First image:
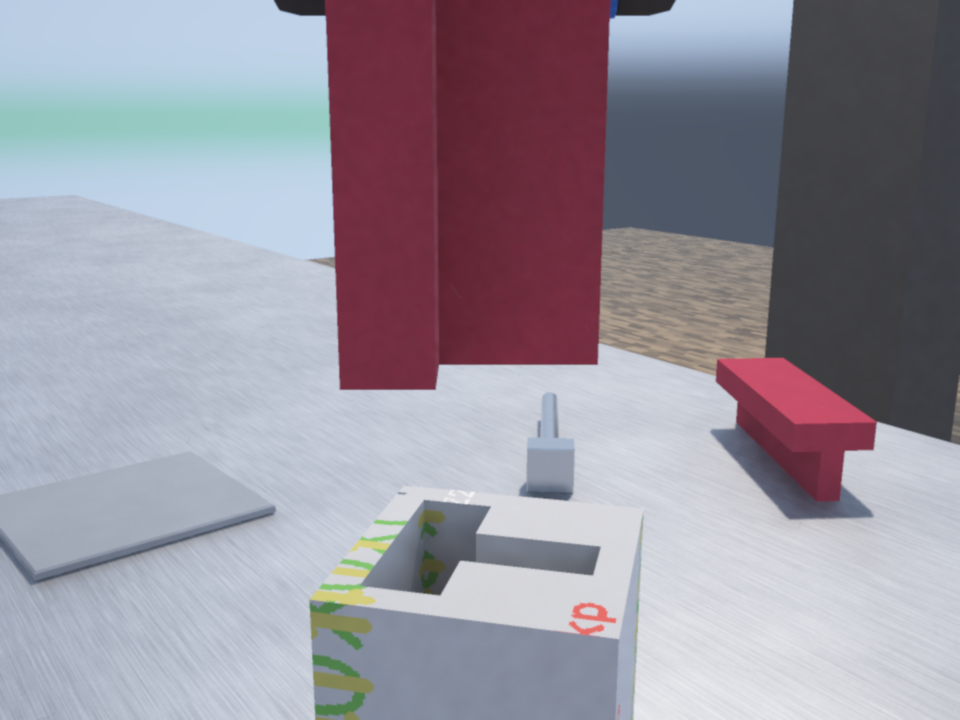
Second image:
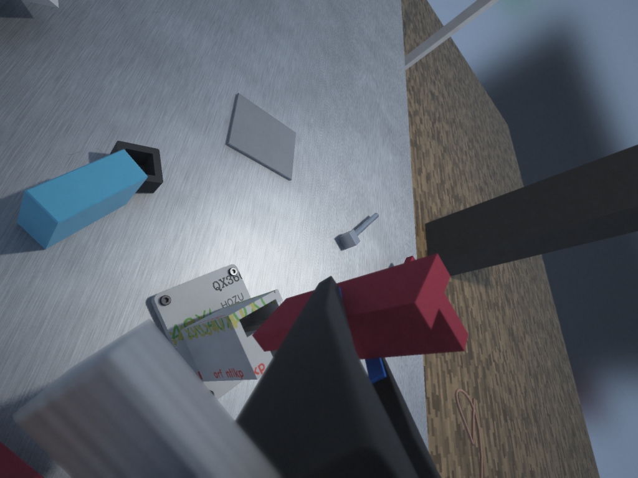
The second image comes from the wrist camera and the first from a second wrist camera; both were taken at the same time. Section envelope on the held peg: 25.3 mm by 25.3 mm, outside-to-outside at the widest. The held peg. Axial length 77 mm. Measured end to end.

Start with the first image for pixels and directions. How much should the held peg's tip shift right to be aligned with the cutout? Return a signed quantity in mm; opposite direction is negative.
2.2
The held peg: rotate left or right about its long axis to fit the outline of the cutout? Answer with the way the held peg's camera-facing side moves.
left
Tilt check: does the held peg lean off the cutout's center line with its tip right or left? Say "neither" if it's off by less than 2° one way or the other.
neither
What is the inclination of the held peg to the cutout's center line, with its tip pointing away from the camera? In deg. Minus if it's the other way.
0
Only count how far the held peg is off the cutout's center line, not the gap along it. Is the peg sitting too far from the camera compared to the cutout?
No
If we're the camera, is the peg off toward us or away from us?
toward us
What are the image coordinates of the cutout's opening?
(493, 549)
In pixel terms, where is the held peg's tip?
(474, 356)
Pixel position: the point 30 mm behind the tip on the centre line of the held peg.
(474, 61)
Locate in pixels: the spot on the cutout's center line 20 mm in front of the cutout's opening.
(494, 397)
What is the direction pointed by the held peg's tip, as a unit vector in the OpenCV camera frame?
[0.00, 0.97, 0.26]
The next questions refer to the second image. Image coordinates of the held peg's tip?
(286, 337)
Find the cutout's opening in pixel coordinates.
(268, 330)
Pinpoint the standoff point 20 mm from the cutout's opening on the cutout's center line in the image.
(292, 326)
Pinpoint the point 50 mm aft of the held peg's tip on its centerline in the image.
(374, 322)
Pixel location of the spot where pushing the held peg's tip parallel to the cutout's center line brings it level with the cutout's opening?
(251, 343)
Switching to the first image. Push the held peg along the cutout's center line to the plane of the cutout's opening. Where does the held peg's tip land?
(474, 595)
